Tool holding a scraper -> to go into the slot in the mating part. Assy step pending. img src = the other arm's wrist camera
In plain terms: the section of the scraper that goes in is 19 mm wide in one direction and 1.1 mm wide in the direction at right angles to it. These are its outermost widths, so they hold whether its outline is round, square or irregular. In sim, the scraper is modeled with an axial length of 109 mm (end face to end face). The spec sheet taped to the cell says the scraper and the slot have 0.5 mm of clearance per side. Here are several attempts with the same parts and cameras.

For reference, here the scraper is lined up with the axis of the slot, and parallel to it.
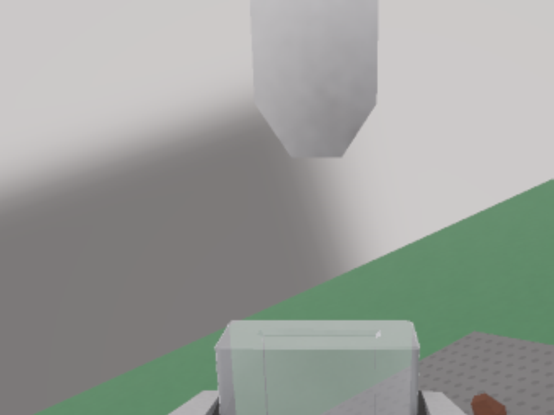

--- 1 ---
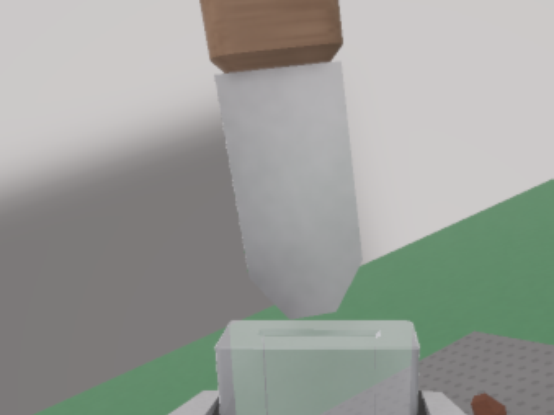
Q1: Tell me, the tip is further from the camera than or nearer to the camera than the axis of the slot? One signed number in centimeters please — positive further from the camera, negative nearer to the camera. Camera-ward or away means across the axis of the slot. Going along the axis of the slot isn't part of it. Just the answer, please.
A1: -0.3
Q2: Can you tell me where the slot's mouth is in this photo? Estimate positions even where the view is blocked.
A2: (319, 332)

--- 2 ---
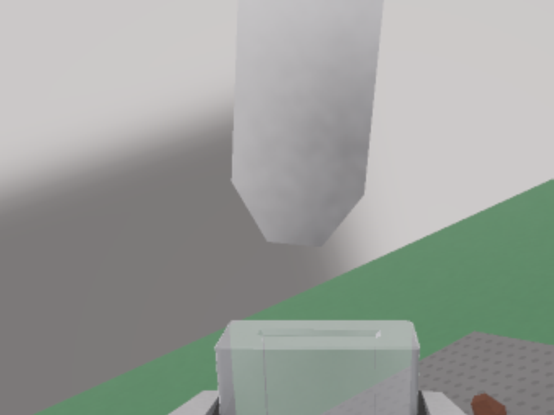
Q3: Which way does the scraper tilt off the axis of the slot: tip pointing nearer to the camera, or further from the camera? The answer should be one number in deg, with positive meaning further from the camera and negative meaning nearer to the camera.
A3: -1
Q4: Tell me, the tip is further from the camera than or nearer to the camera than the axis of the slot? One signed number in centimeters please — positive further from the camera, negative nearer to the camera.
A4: -1.4
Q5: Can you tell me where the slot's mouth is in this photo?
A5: (319, 332)

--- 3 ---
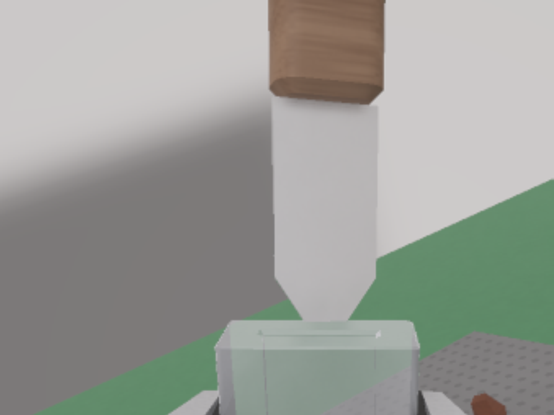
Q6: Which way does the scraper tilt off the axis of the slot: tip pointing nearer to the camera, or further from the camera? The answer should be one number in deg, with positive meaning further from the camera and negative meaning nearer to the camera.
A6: -13
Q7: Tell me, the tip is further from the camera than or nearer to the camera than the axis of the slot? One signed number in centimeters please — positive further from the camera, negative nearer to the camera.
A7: 0.5
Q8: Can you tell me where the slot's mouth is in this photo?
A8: (319, 332)

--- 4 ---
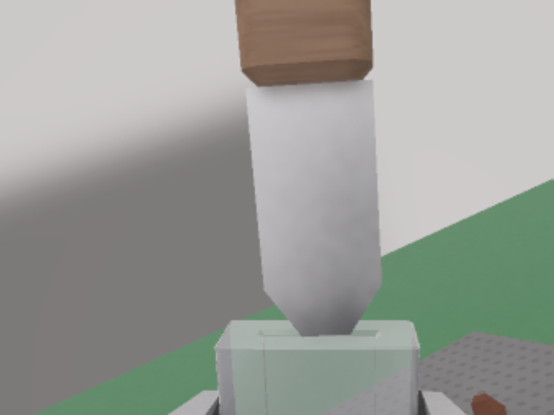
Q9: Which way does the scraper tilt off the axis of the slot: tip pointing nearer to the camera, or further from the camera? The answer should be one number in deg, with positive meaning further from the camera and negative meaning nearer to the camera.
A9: -6
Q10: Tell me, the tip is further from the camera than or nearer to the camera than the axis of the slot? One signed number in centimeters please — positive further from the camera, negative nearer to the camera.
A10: -0.8
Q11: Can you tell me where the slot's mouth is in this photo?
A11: (319, 332)
